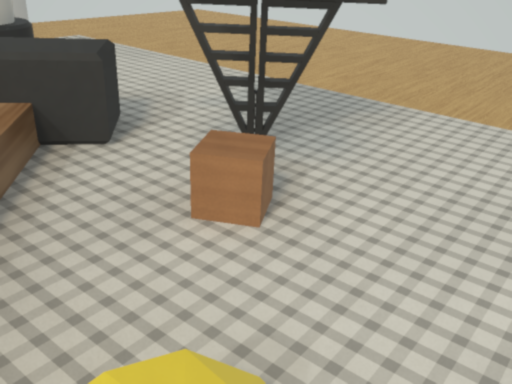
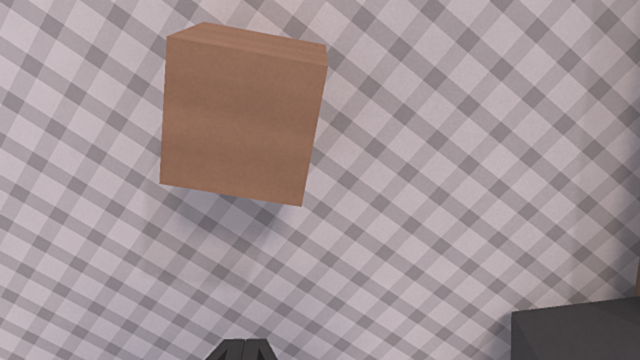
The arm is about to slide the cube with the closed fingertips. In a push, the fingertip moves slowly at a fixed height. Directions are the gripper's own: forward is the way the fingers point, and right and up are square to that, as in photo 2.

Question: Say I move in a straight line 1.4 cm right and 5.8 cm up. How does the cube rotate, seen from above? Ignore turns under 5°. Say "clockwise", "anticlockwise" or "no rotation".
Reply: anticlockwise
